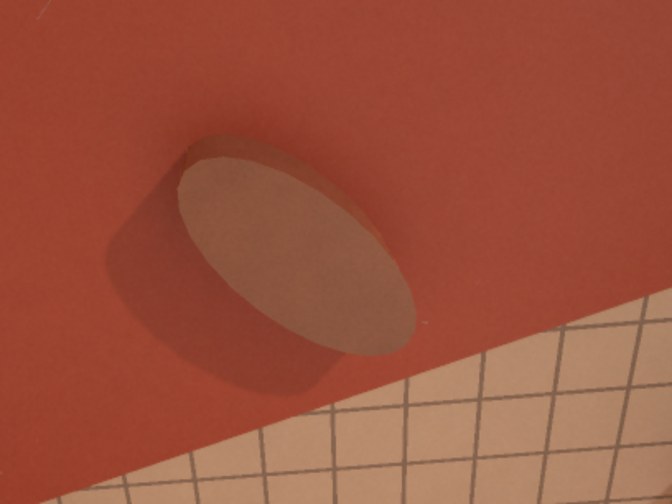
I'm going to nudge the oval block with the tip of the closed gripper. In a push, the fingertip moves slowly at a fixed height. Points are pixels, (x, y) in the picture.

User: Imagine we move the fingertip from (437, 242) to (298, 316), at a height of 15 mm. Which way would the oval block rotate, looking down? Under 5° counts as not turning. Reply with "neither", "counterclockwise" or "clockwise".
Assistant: clockwise
